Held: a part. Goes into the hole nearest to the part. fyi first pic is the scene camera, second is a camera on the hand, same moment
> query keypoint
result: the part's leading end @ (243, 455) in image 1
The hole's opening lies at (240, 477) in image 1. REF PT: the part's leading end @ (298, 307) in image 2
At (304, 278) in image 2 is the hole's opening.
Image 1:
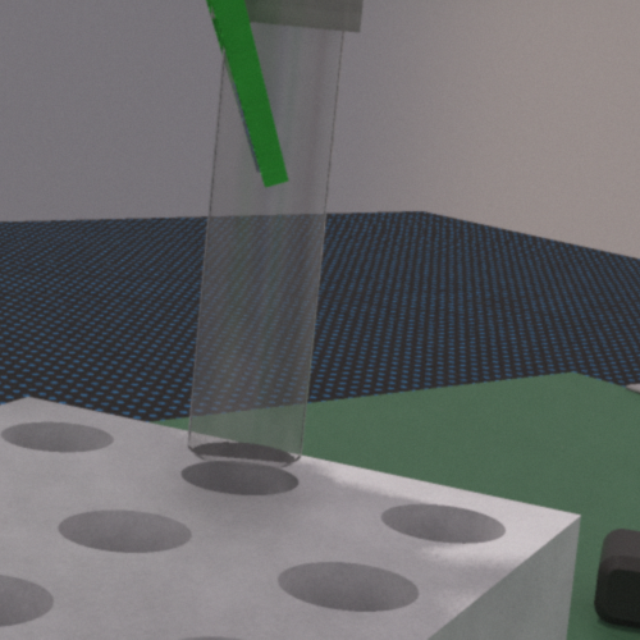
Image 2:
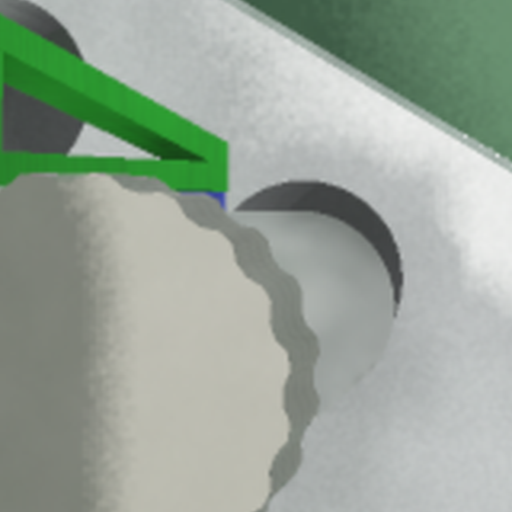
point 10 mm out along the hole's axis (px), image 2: (288, 284)
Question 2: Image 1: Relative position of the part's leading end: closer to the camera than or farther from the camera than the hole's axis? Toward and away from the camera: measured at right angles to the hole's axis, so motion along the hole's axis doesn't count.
closer
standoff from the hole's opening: 5.0 mm
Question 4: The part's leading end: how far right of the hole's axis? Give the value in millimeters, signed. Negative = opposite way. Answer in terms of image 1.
0.4
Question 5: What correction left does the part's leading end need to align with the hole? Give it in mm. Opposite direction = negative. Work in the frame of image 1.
0.4
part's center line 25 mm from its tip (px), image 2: (258, 322)
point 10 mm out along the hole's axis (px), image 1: (244, 424)
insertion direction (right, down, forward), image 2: [-0.02, -0.03, 1.00]
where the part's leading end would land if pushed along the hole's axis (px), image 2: (306, 303)
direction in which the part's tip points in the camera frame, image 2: [-0.04, -0.01, 1.00]
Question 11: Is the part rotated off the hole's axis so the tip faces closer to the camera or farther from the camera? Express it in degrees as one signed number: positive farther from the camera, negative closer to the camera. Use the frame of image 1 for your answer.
-1.2
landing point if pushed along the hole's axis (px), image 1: (241, 482)
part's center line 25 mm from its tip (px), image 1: (257, 318)
